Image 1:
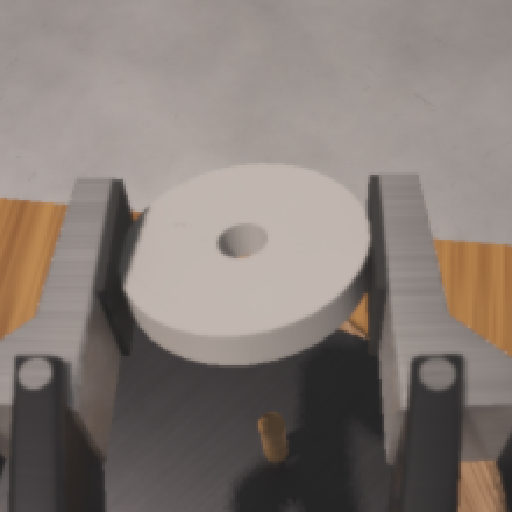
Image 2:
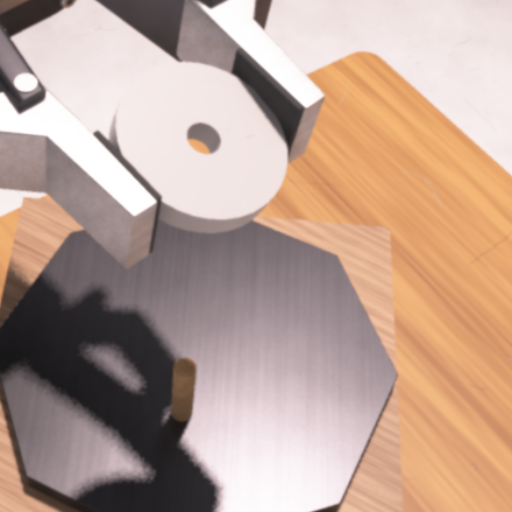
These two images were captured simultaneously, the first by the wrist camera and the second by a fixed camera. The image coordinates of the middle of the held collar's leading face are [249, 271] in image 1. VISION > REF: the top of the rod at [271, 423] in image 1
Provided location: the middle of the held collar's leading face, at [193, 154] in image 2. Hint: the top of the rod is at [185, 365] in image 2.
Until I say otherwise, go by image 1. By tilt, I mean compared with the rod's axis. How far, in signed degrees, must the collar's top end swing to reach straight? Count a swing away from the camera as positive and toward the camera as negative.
-19°

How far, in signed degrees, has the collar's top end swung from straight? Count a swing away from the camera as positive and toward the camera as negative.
+19°

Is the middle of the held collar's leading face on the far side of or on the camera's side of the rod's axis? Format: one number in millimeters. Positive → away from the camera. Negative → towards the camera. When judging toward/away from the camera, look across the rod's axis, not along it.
-1.7

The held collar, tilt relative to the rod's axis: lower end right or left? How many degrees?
right, 3 degrees
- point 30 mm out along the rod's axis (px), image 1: [264, 382]
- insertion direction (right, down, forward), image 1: [0.02, 0.55, 0.84]
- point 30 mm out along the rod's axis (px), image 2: [189, 305]
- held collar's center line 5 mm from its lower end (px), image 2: [201, 142]
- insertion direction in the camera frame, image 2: [-0.03, 0.55, 0.83]
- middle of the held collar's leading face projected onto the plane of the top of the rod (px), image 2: [180, 362]
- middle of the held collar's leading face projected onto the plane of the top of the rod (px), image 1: [273, 429]

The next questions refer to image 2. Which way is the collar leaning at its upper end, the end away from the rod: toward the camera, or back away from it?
Toward the camera

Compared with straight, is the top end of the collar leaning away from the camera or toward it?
Toward
